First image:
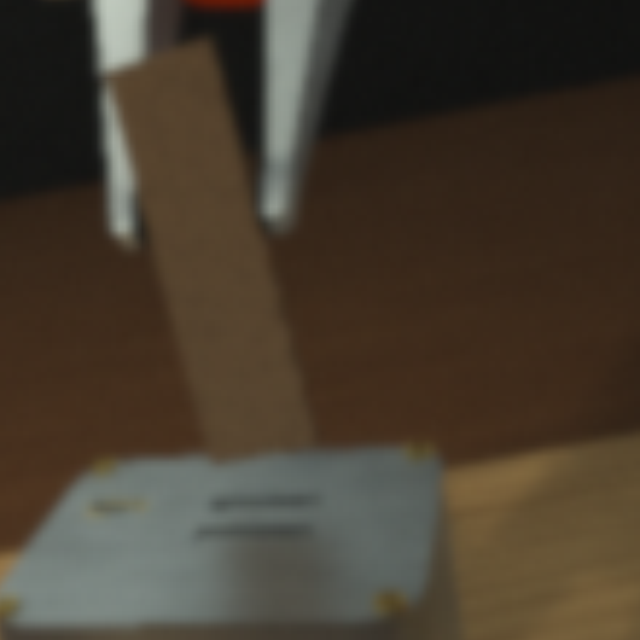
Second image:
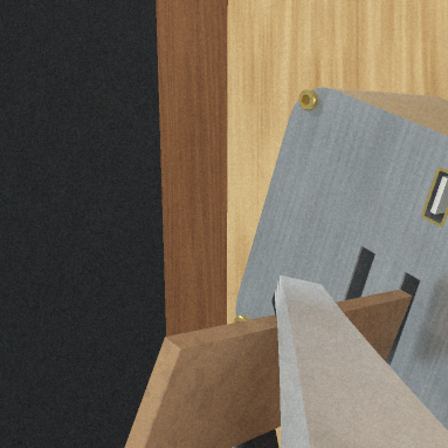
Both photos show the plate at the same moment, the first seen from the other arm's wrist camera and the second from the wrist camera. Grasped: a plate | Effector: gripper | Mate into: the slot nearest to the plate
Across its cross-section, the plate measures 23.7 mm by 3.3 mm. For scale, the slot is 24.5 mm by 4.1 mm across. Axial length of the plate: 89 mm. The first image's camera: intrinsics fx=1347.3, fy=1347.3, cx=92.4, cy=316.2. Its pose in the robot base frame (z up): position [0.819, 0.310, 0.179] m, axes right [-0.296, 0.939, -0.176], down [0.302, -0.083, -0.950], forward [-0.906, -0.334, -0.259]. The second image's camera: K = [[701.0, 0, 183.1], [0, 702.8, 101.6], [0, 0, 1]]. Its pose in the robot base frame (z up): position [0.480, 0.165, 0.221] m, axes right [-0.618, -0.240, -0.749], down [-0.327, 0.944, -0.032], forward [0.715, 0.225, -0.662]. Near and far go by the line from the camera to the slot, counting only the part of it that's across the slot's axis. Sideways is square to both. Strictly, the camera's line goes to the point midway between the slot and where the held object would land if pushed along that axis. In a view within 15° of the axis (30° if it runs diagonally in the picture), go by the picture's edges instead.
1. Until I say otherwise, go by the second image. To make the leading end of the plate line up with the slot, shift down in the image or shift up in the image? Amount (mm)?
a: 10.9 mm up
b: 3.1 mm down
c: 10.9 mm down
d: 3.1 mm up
d

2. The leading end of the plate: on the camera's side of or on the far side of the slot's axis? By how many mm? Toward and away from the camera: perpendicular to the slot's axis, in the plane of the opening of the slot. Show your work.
The second image: tip at x=388, y=336, slot at x=397, y=319
The first image: tip at x=265, y=454, slot at x=266, y=501
Let g be the gap along the axis, d the offset away from the second image's camera, and s the offset downward in the second image
s ≈ 3.1 mm
In the second image it looks 3.4 mm out along the axis: 0.56 g + 0.83 d - 0.01 s = 3.4
In the first image it looks 10.0 mm out along the axis: 0.91 g - 0.34 d + 0.22 s = 10.0
Solving: g = 9.4 mm, d = -2.2 mm
Final answer: Camera's side, 2.2 mm

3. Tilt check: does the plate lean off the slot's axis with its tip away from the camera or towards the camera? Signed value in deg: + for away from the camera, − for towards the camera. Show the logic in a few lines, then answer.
If it were straight, the plate would be seen about 35° from end-on
It's seen about 25° from end-on
Its back end leans 35 - 25 = 10° towards the camera, so its tip points away from the camera
Final answer: 10
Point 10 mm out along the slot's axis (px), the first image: x=259, y=458
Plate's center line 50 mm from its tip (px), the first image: x=205, y=231
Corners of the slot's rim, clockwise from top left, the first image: x=213, y=499, x=324, y=495, x=321, y=503, x=209, y=507
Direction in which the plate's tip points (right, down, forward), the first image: [0.27, 0.96, 0.10]
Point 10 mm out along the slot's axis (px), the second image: x=375, y=326
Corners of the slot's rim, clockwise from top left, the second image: x=405, y=272, x=419, y=281, x=389, y=365, x=376, y=356
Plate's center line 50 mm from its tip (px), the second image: x=281, y=371
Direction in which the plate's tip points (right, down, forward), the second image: [0.63, 0.13, 0.77]
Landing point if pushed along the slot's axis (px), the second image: x=409, y=329
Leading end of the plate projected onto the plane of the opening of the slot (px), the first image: x=271, y=494

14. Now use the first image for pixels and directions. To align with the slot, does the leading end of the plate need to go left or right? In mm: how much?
Left, 1.4 mm

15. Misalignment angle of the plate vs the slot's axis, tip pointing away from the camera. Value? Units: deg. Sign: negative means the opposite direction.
-9
